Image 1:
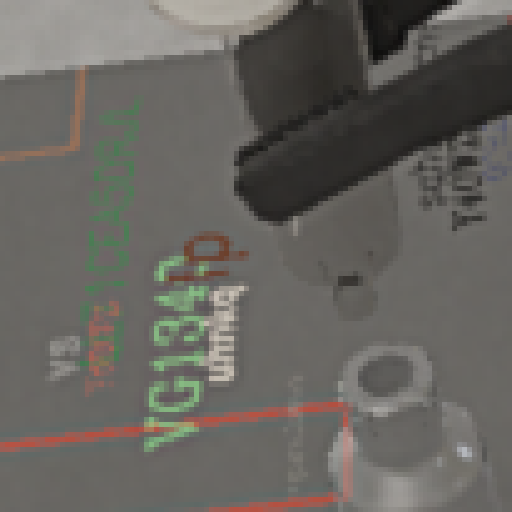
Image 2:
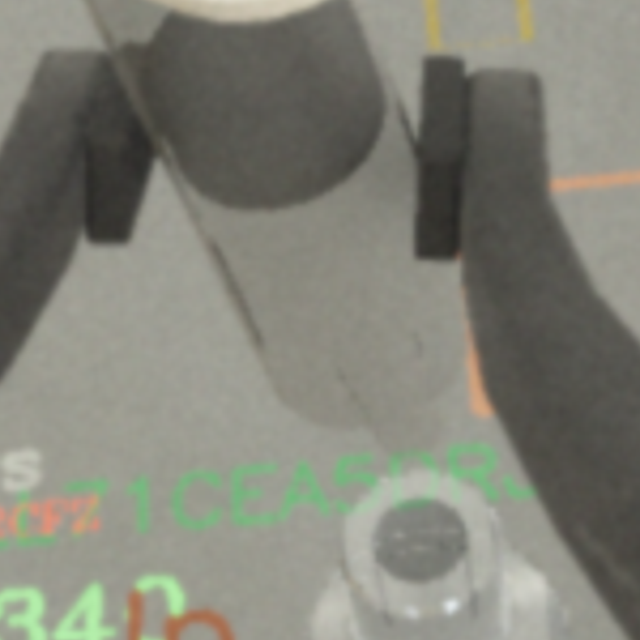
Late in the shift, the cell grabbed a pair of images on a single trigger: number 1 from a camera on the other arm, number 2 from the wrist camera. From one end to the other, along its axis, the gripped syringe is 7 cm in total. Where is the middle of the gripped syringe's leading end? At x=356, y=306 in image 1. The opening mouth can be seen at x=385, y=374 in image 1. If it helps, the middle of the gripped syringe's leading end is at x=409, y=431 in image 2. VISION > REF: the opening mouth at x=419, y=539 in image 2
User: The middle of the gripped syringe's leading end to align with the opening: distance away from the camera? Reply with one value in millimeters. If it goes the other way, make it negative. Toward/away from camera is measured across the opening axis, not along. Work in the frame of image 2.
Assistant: -1
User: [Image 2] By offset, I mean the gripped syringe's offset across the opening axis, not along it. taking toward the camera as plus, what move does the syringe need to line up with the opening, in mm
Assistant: +1 mm
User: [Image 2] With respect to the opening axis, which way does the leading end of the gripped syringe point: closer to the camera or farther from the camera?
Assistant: farther
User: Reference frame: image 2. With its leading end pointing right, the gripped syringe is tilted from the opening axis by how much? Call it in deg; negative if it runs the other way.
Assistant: +8
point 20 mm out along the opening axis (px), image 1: x=351, y=243
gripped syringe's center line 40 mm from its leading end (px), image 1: x=294, y=43
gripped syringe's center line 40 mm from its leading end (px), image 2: x=243, y=38
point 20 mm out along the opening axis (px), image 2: x=391, y=360
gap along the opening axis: 11 mm
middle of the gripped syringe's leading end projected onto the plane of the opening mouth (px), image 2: x=423, y=521
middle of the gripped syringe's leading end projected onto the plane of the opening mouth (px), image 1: x=374, y=373
